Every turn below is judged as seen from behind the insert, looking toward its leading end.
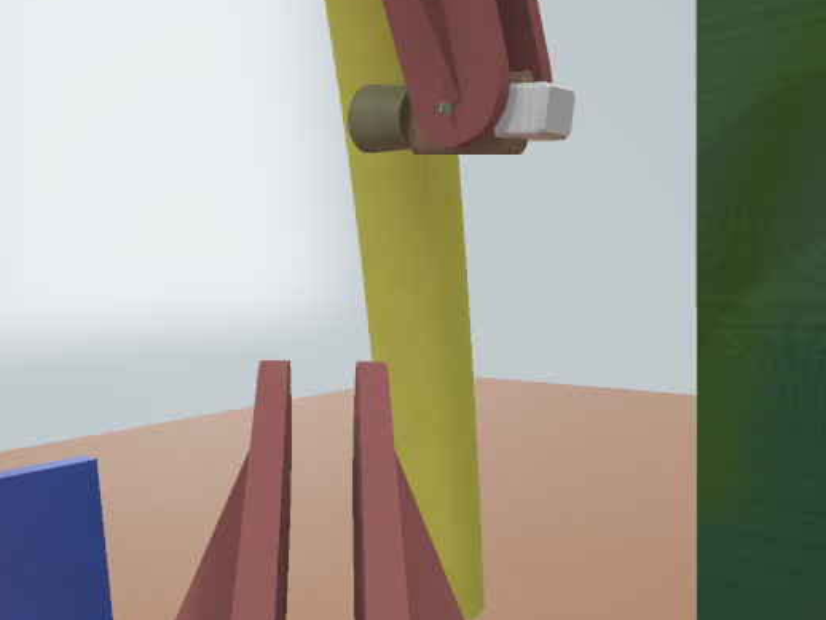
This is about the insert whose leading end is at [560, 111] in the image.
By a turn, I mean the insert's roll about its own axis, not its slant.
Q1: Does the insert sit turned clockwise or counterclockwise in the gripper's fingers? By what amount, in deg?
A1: 5° counterclockwise
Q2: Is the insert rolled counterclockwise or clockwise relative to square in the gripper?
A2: Counterclockwise
